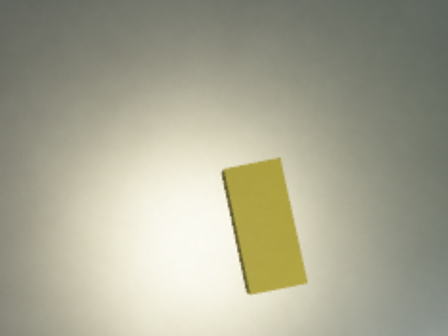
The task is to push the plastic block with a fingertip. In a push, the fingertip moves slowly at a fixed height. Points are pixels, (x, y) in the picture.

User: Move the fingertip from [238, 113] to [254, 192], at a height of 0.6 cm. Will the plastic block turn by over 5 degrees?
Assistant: No.
